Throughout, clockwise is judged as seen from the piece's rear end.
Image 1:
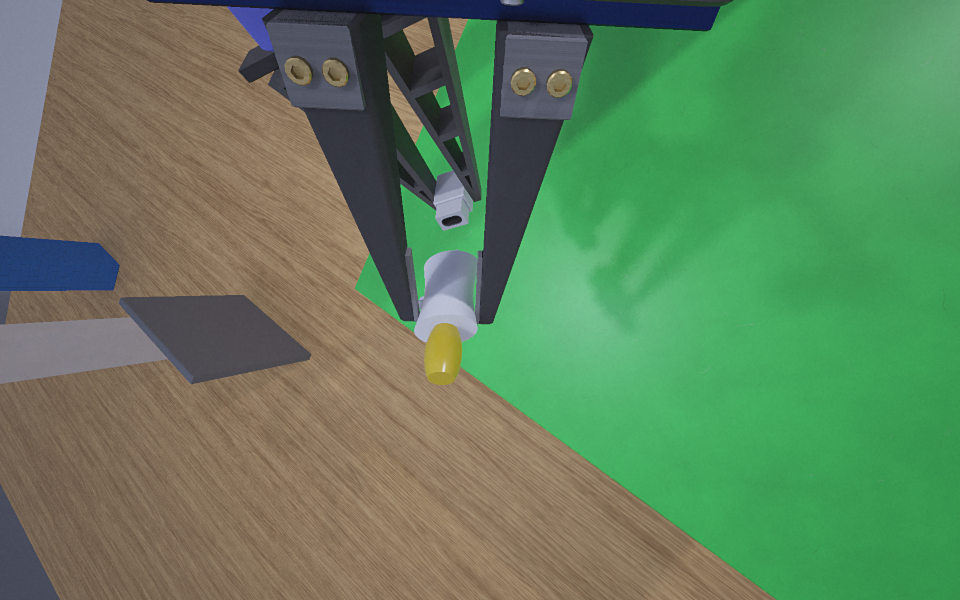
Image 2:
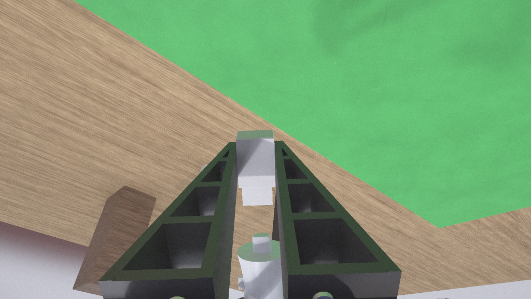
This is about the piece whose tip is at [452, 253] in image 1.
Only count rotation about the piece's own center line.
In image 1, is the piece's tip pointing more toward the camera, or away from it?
Away
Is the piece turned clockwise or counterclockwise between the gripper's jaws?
Counterclockwise
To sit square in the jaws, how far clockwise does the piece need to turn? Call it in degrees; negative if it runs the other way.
22
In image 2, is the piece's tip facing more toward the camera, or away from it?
Toward
